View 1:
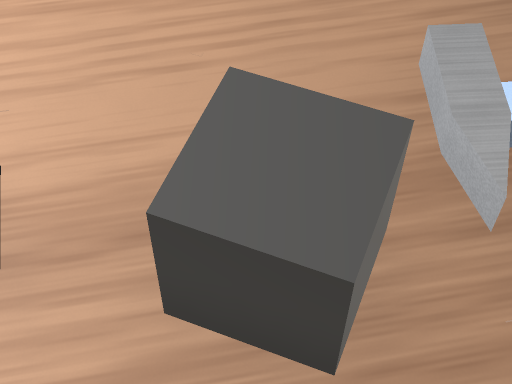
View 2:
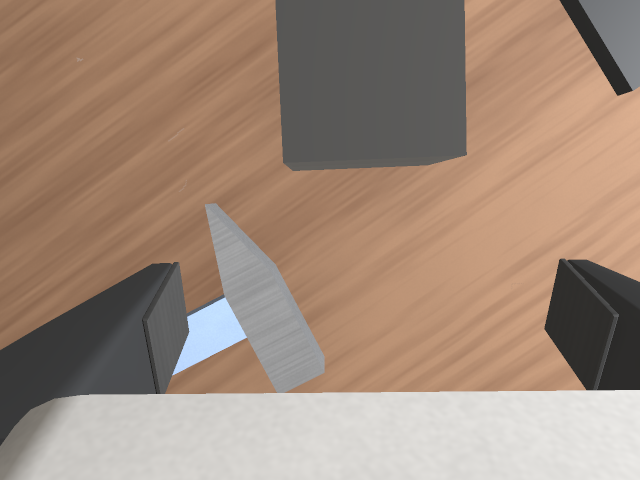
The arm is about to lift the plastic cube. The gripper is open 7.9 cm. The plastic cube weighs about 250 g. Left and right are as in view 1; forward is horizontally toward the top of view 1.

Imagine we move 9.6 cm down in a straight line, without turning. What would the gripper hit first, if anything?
Nothing
